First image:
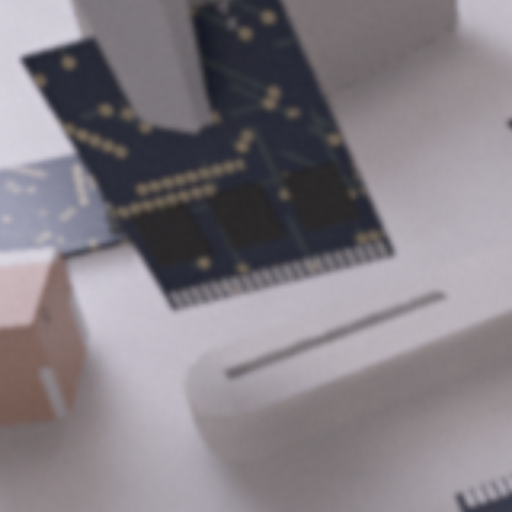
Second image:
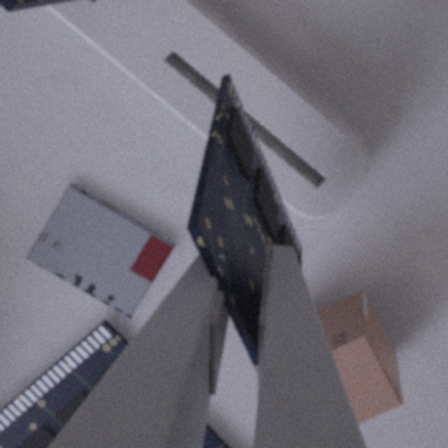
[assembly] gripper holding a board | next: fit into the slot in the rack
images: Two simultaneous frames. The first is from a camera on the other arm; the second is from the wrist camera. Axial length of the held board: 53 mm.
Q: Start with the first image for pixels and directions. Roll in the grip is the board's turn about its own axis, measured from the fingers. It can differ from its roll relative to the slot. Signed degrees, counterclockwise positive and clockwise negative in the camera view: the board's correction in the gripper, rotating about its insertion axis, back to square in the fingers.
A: -21°
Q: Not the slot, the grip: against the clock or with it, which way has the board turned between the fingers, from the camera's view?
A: against
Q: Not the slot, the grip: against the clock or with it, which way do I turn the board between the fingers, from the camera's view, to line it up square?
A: with
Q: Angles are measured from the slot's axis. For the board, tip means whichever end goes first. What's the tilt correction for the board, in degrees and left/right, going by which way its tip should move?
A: 14° left
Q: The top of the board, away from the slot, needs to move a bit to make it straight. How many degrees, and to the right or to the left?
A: 14° to the right
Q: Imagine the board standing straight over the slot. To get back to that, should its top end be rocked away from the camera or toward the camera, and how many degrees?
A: Toward the camera, 7 degrees.
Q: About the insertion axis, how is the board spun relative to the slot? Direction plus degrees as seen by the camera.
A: CW 31°
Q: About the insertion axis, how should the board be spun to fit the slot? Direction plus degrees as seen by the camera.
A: CCW 31°
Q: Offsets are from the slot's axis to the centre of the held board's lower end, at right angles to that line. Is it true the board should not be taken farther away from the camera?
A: No
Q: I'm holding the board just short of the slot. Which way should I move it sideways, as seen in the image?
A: Right.
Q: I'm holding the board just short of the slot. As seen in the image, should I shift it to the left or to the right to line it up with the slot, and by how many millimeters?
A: To the right, 8 mm
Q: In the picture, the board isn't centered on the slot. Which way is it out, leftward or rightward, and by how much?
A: Leftward, 8 mm
